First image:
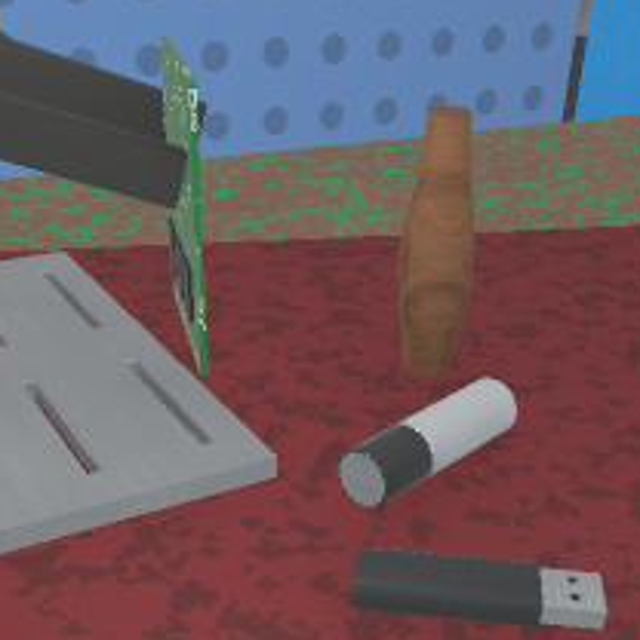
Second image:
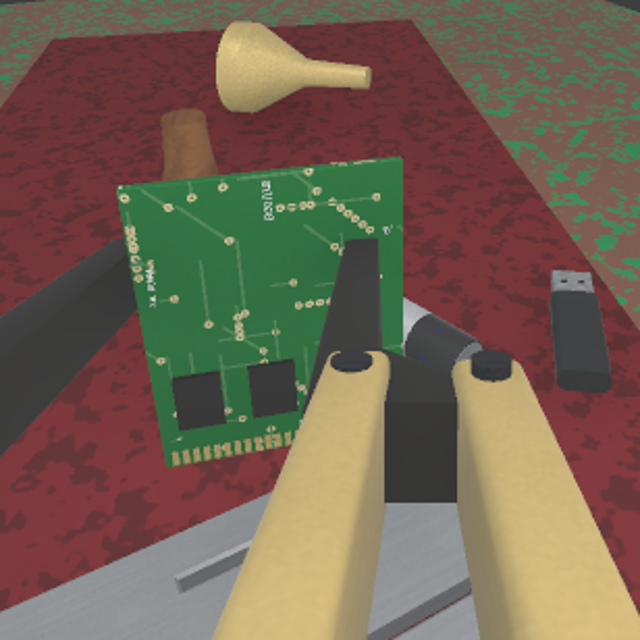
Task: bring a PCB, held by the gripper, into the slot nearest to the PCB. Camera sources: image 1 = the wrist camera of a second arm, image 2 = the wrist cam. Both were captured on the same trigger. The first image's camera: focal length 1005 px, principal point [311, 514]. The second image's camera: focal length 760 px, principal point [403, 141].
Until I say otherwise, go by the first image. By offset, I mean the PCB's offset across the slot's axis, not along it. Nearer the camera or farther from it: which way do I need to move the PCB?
Nearer the camera.
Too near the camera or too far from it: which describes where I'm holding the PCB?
Too far from it.
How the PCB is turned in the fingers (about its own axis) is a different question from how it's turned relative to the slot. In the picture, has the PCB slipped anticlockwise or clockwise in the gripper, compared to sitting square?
anticlockwise
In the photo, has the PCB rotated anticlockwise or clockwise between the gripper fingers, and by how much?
It has rotated 13° anticlockwise between the fingers.
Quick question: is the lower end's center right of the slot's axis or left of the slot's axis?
right
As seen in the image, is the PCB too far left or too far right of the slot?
Too far right
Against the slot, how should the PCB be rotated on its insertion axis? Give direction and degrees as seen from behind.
Anticlockwise 16°
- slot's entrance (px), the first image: [166, 398]
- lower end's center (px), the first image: [190, 334]
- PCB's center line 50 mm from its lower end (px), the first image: [179, 119]
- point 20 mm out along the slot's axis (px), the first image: [162, 324]
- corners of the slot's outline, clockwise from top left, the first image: [125, 361], [135, 359], [214, 440], [202, 443]
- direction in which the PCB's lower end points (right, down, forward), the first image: [-0.02, 0.83, 0.56]
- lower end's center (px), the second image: [288, 443]
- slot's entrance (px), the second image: [299, 527]
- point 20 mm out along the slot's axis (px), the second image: [293, 456]
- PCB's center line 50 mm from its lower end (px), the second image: [270, 234]
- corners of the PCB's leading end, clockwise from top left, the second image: [169, 462], [399, 420], [401, 425], [169, 468]
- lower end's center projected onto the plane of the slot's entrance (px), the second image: [293, 501]
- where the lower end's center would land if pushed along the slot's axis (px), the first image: [192, 395]
